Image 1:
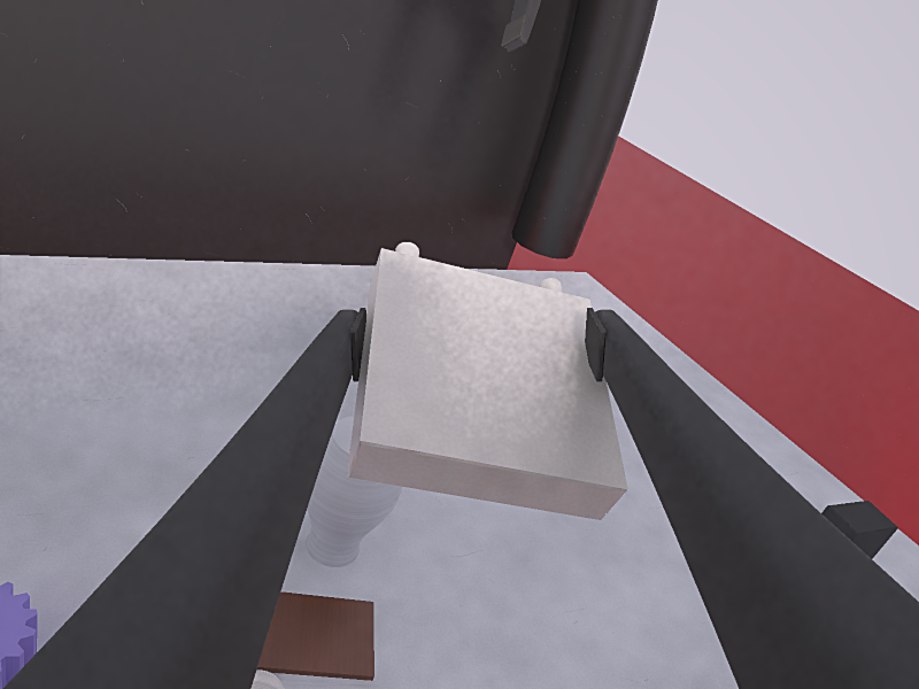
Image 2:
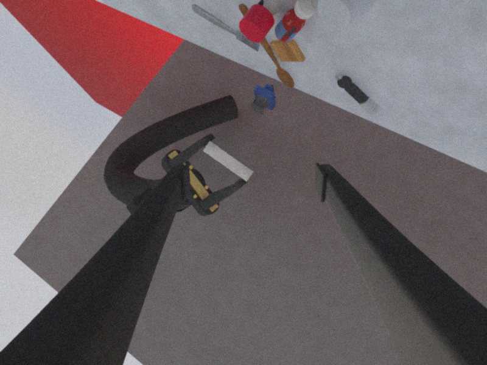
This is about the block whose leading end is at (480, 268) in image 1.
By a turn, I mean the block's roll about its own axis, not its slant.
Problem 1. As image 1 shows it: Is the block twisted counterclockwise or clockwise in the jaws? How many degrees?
clockwise, 17.8°
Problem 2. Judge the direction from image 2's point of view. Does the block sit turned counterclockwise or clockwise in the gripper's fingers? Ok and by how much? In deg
counterclockwise, 17.8°
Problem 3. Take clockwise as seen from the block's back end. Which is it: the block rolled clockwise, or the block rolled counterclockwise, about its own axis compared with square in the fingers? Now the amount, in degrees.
clockwise, 17.8°
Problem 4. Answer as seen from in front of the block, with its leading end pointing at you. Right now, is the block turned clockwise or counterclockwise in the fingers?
counterclockwise
